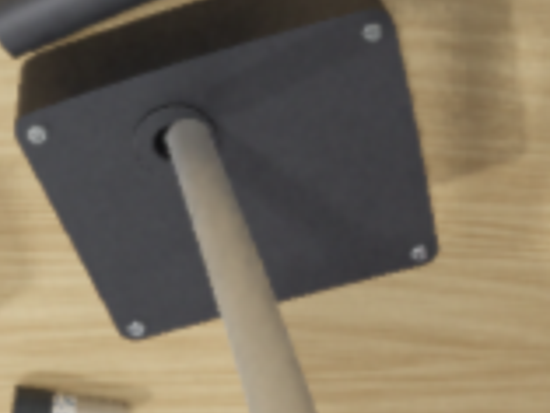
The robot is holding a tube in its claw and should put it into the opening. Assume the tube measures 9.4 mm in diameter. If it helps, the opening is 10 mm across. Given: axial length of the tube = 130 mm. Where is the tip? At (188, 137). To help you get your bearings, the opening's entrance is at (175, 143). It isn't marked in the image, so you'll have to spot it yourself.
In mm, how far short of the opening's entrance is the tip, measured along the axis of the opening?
6.6 mm
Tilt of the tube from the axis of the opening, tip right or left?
left
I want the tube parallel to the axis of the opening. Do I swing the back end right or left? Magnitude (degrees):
left, 4.8°
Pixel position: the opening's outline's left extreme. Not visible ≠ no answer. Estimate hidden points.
(154, 146)
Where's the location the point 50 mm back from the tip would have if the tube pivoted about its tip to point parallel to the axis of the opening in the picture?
(209, 282)
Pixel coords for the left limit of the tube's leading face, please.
(167, 141)
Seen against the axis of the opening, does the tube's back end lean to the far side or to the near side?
near side
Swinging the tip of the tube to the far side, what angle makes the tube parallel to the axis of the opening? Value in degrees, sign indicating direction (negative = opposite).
-7.1
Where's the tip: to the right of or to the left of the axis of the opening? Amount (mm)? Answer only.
right, 2.9 mm
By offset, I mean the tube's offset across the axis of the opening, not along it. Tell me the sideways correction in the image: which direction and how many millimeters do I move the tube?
Left, 2.9 mm
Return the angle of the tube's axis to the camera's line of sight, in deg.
26.0°
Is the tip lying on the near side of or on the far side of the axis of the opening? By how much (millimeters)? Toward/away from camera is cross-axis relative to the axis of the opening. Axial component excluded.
near side, 5.5 mm
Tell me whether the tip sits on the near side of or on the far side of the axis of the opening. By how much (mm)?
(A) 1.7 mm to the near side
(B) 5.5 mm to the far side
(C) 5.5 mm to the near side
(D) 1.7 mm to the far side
C
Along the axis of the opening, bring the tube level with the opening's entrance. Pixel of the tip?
(185, 122)
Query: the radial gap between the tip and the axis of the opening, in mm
6.2 mm
